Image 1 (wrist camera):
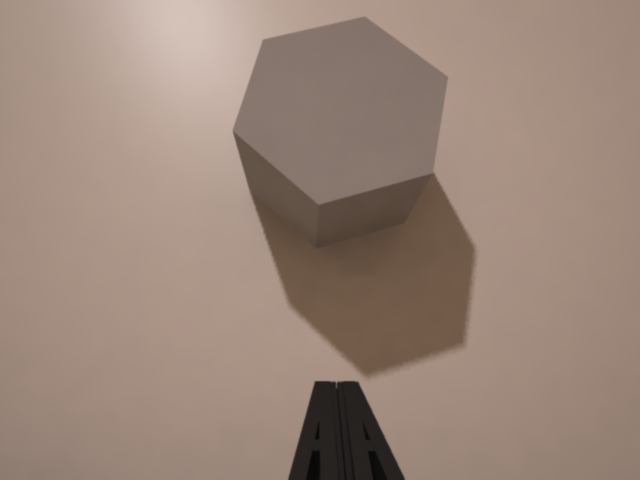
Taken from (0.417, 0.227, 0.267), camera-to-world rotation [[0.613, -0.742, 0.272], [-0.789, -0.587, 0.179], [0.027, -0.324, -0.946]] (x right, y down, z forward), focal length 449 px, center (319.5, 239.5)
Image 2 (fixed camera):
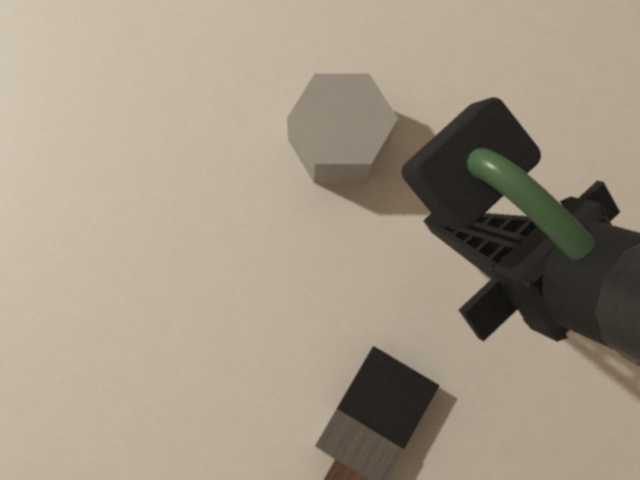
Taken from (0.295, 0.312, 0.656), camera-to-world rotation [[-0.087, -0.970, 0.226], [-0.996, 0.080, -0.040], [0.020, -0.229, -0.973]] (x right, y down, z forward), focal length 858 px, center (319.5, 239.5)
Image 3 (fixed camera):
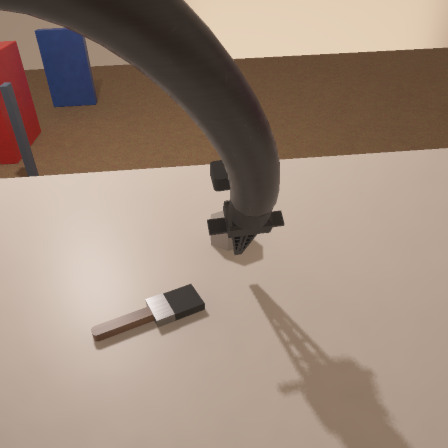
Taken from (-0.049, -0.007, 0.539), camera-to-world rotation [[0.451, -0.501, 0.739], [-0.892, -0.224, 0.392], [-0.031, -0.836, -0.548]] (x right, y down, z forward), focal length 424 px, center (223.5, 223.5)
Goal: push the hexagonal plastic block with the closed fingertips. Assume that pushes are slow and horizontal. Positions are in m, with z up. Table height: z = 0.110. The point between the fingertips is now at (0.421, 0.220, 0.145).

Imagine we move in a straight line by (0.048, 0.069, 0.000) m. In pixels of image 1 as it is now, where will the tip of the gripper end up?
(254, 126)

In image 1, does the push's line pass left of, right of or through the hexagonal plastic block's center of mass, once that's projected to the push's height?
Left of it

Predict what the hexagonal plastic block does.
It slides, and turns clockwise by about 20° (seen from above).

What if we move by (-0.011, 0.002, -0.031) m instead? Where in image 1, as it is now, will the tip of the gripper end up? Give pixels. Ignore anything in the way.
(303, 421)

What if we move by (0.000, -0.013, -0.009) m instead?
(372, 429)

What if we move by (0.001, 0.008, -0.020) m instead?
(314, 377)

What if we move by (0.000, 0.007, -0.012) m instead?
(313, 381)

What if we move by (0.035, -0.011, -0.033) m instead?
(416, 331)
